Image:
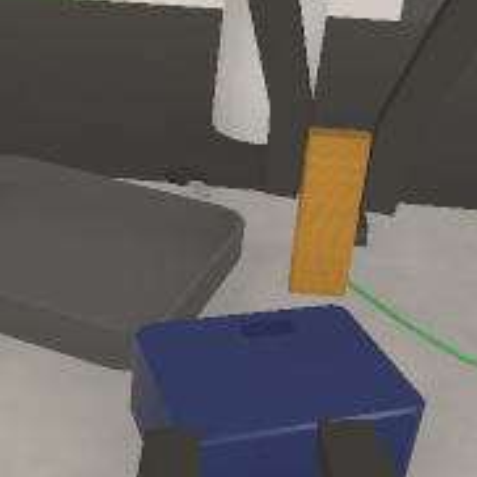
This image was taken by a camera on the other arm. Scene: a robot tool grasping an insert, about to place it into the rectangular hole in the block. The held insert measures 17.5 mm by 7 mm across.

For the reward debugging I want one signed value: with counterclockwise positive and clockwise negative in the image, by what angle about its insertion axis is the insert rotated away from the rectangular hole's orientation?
-22°
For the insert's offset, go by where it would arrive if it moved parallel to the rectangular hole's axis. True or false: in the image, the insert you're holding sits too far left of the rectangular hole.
False
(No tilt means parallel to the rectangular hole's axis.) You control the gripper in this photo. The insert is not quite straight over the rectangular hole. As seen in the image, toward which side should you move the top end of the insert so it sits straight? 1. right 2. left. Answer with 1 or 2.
1
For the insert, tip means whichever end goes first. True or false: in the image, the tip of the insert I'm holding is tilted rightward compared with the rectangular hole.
True
